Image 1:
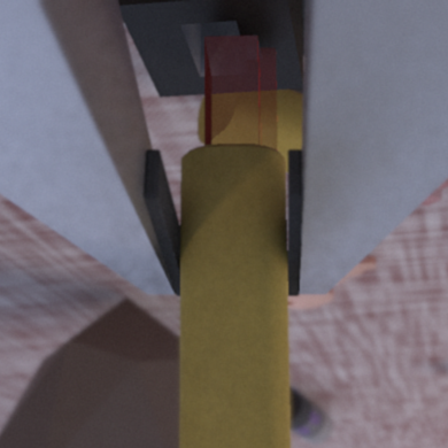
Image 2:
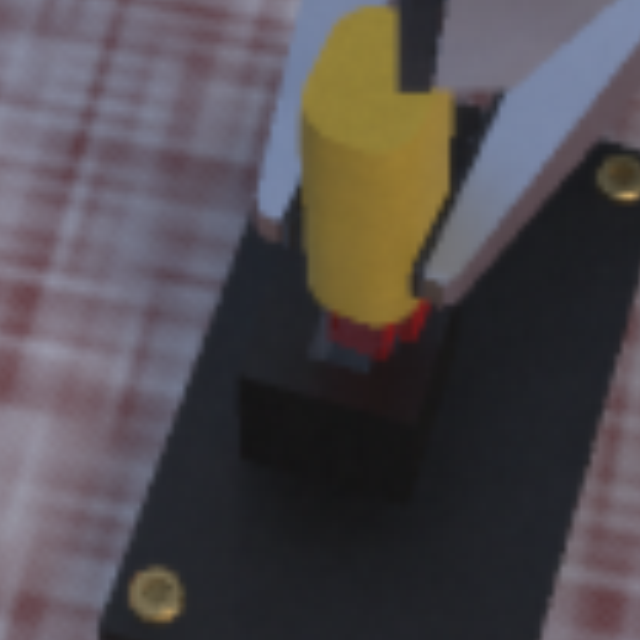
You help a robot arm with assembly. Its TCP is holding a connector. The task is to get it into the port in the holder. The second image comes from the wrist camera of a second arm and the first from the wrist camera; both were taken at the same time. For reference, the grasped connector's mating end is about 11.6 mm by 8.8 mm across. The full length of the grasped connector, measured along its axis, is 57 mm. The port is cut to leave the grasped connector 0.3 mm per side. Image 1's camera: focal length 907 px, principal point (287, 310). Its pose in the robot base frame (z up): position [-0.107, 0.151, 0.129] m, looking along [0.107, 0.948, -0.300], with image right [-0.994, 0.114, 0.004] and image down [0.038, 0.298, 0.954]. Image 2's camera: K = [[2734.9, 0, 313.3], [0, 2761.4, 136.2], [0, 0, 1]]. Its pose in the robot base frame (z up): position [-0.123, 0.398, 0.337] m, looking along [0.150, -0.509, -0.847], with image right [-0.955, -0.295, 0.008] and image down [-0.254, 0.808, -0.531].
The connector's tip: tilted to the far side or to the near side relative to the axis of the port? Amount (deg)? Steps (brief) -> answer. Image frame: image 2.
If it were straight, the connector would be seen about 29° from end-on
It's seen about 22° from end-on
Its rear end leans 29 - 22 = 7° to the near side, so its tip points to the far side
So: Far side, 7°
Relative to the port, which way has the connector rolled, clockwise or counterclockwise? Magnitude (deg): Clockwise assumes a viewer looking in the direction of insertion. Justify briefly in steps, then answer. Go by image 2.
Across its tip, its midline runs from (341, 293) to (412, 322)
Matched to the port, that would run from (340, 297) to (414, 318)
So it's rolled about 7° clockwise
So: Clockwise, 7°
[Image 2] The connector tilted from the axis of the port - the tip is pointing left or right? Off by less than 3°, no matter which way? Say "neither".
neither
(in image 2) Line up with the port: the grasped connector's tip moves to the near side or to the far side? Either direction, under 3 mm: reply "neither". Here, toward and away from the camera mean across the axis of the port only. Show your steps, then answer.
Image 2: tip at (377, 308), port at (353, 318)
Image 1: tip at (233, 56), port at (217, 50)
Let g be the gap along the axis, d the offset away from image 2's camera, and s the offset to the right in image 2
s ≈ 2.7 mm
In image 2 it looks 1.4 mm out along the axis: 0.47 g + 0.88 d - 0.01 s = 1.4
In image 1 it looks 0.7 mm out along the axis: 0.84 g - 0.5 d - 0.24 s = 0.7
Solving: g = 2.0 mm, d = 0.6 mm
So: neither
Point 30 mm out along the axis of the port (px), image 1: (212, 262)
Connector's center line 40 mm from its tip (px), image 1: (236, 360)
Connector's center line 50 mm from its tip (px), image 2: (375, 110)
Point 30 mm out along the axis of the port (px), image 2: (358, 182)
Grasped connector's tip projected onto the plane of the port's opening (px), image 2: (376, 315)
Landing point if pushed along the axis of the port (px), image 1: (234, 43)
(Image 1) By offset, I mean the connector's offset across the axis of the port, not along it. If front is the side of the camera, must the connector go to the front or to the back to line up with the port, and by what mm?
To the back, 1.6 mm.
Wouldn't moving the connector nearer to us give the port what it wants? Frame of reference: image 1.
No
